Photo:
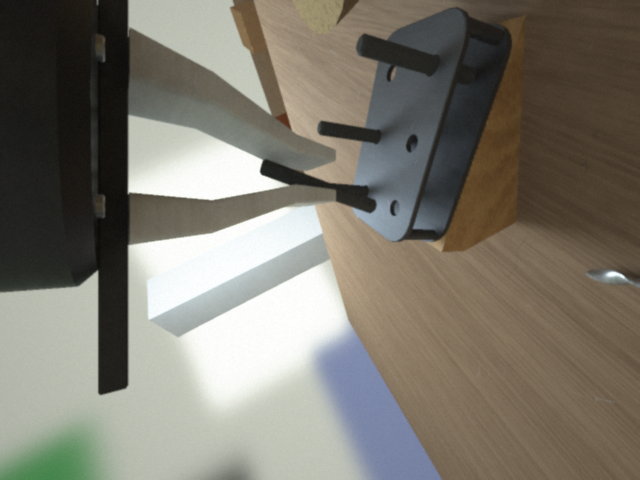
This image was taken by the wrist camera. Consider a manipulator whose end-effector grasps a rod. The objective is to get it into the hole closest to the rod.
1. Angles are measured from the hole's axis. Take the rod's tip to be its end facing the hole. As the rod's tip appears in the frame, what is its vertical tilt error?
Tip tilted down
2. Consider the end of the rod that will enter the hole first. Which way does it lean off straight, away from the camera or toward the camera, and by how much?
Toward the camera, 3°
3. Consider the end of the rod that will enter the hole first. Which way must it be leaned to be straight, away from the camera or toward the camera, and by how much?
Away from the camera, 3°
